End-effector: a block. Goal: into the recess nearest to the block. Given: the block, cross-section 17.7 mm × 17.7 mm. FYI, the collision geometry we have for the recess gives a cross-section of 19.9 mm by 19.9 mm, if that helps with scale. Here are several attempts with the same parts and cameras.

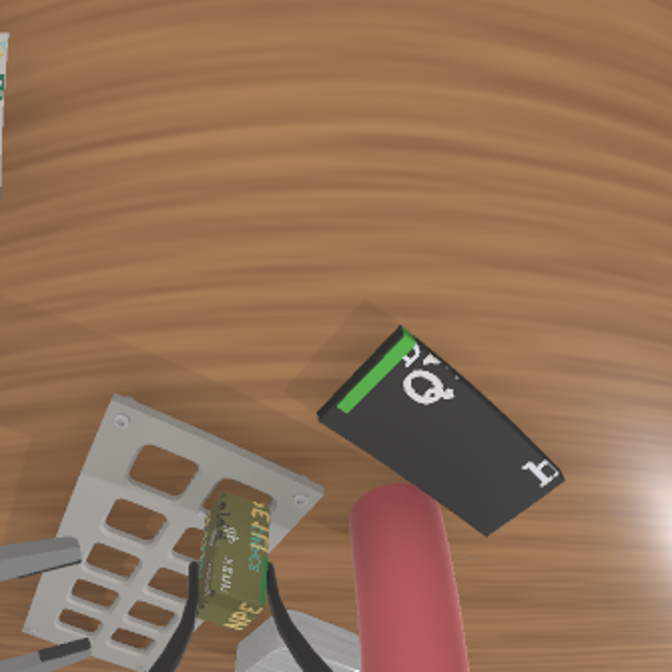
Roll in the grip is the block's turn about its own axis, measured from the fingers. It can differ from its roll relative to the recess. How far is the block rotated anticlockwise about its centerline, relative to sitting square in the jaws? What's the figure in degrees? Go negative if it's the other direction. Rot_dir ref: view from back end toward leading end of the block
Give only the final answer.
-20

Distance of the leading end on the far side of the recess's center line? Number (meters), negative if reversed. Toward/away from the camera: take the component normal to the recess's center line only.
-0.0002
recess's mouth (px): (236, 508)
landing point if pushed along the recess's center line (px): (237, 507)
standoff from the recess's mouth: 0.0027 m

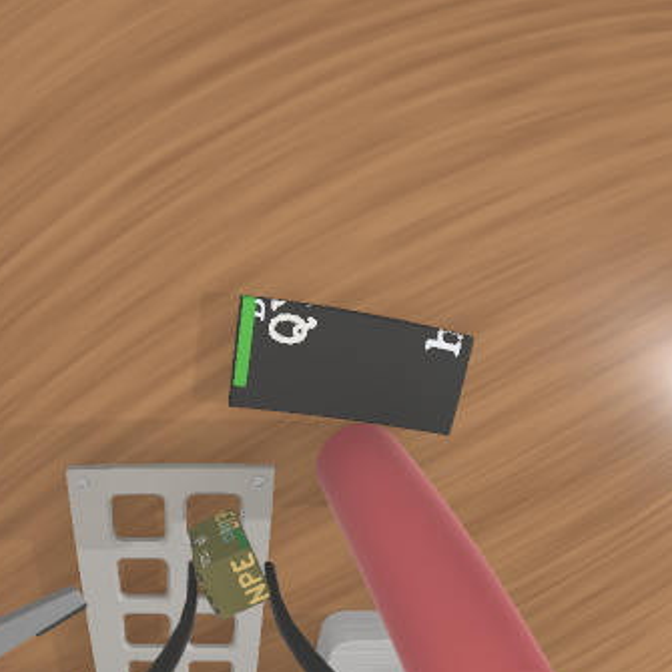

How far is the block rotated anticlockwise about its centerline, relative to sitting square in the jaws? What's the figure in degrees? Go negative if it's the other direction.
25

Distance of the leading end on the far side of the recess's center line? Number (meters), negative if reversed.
0.0004
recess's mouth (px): (213, 520)
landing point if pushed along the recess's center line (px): (218, 521)
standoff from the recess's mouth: 0.0126 m

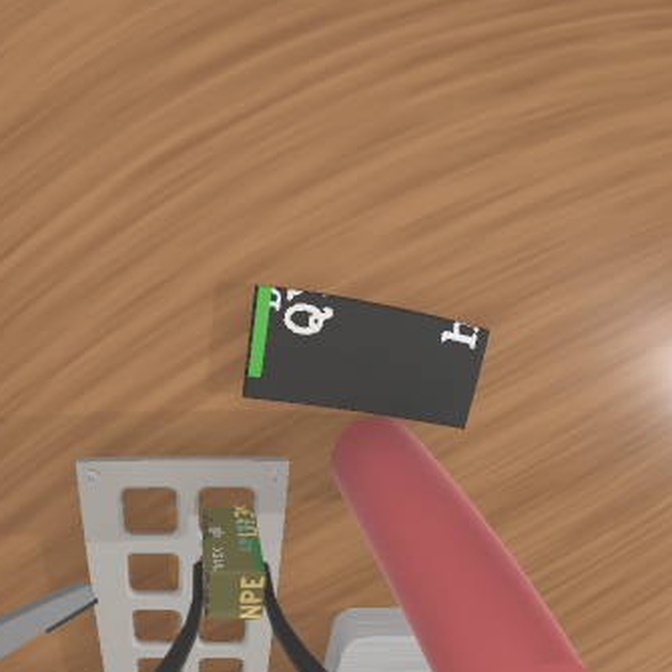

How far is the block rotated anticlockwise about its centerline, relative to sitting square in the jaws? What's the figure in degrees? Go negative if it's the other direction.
0

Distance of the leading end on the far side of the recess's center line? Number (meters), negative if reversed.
0.0000
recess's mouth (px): (226, 514)
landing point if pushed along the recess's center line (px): (226, 514)
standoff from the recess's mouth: 0.0100 m

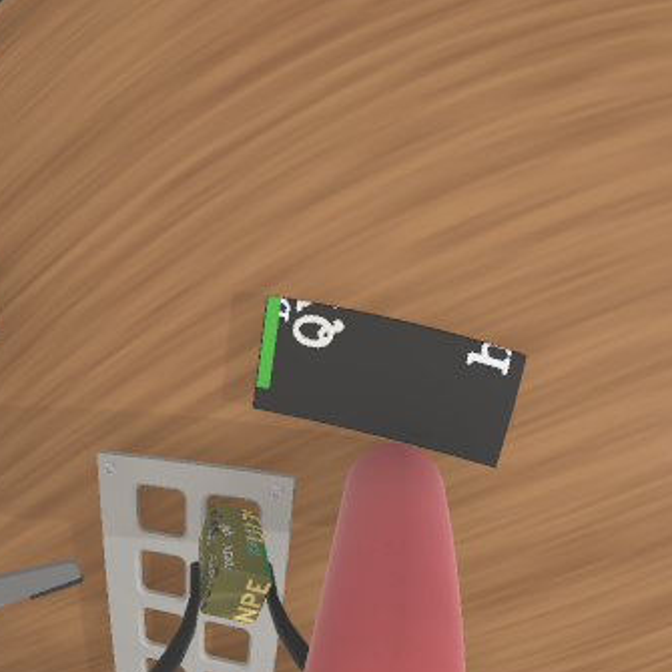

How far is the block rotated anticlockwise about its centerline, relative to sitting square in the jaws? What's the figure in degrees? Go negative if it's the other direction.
-16

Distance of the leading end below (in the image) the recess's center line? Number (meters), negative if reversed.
-0.0022
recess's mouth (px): (230, 525)
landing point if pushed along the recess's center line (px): (234, 520)
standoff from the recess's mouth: 0.0070 m

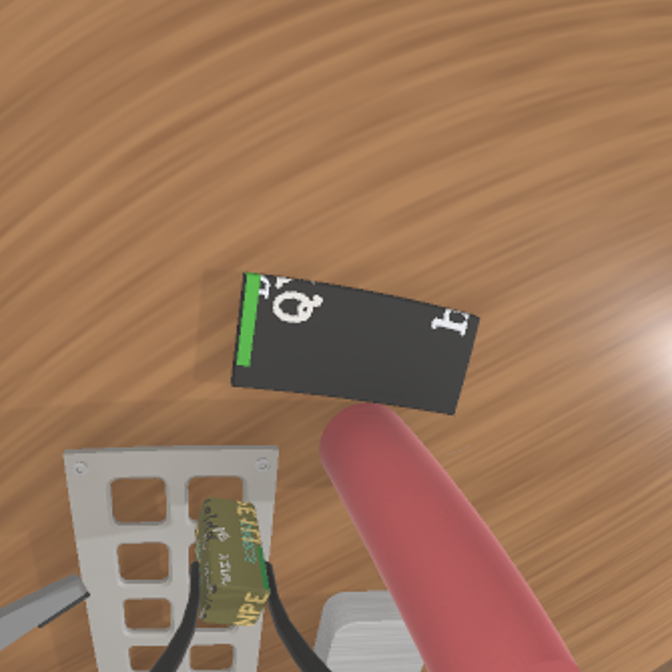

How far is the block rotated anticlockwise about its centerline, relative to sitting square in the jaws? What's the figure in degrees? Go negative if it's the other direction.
-13

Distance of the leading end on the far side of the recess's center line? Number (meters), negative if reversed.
-0.0010
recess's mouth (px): (215, 503)
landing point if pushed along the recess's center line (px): (221, 499)
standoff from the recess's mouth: 0.0123 m
